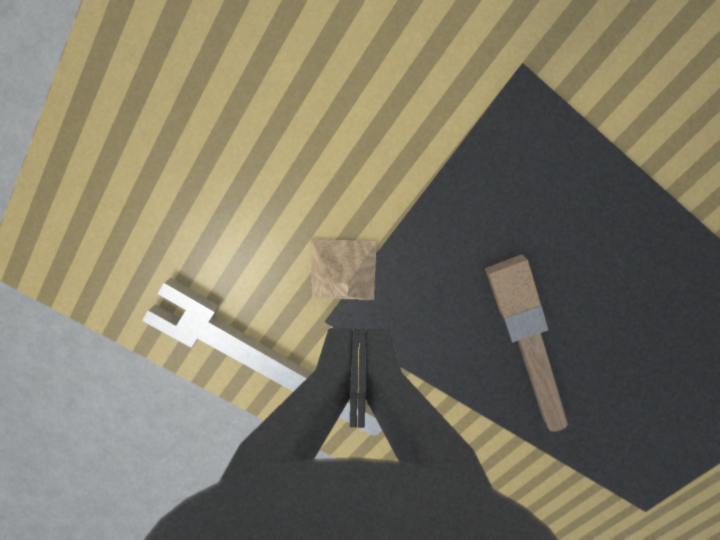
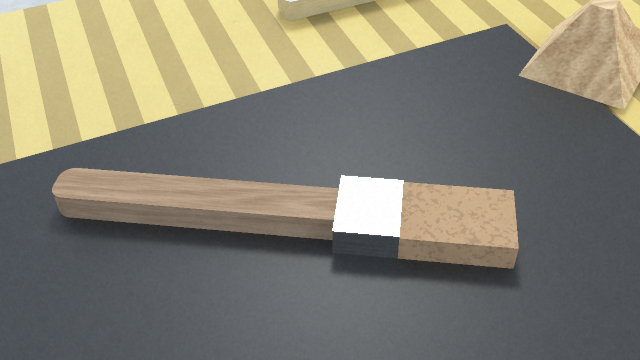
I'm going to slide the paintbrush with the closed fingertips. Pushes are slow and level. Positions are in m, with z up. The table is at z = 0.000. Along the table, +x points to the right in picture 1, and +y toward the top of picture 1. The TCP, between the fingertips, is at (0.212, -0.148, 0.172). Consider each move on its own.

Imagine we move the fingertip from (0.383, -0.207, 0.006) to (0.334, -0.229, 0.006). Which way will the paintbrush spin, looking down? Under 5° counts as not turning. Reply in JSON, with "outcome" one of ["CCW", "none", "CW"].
{"outcome": "CCW"}

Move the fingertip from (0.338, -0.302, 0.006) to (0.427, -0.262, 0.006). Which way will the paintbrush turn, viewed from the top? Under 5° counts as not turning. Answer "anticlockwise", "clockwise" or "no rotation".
anticlockwise

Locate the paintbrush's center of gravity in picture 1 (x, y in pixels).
(530, 342)

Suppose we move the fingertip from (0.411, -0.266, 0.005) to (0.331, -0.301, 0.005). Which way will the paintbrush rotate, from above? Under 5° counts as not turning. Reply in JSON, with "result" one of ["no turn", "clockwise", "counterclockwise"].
{"result": "clockwise"}

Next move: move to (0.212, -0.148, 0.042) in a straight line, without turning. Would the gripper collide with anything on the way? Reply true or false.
false

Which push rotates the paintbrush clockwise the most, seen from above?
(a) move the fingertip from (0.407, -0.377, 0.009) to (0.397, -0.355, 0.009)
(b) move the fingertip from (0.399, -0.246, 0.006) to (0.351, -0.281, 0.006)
(b)
